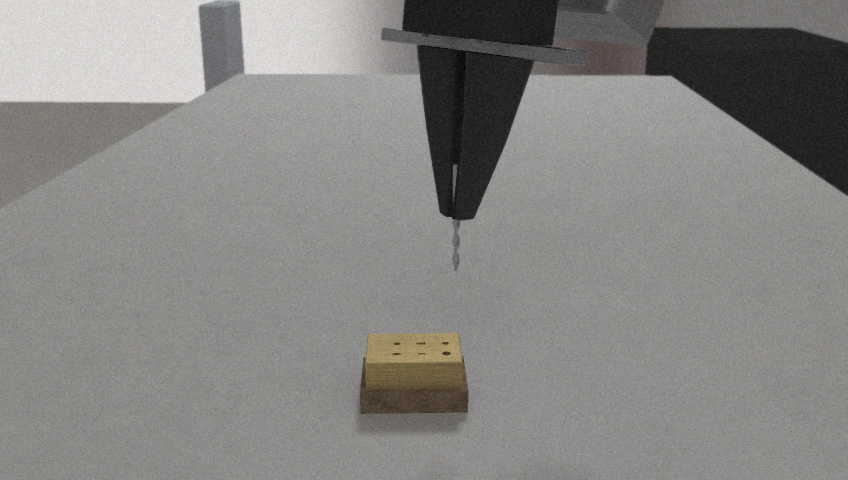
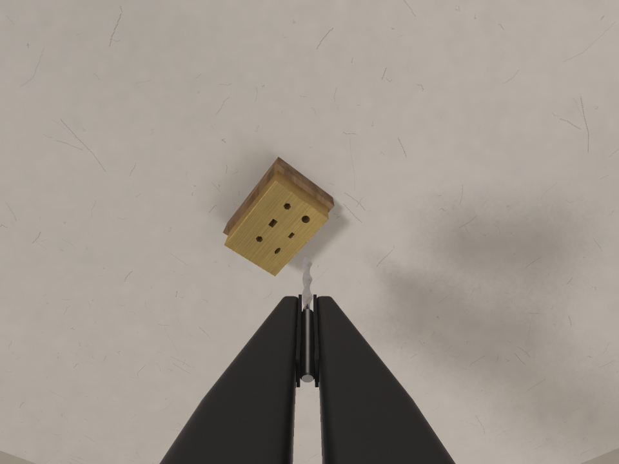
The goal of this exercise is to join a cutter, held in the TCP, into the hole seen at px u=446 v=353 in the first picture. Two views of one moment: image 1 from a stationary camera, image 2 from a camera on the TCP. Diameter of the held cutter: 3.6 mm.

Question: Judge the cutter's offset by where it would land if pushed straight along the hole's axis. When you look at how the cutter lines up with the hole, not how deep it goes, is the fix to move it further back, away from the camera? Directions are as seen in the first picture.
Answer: No
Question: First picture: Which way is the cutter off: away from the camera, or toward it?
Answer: away
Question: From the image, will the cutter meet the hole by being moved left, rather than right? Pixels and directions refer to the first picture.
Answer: Yes
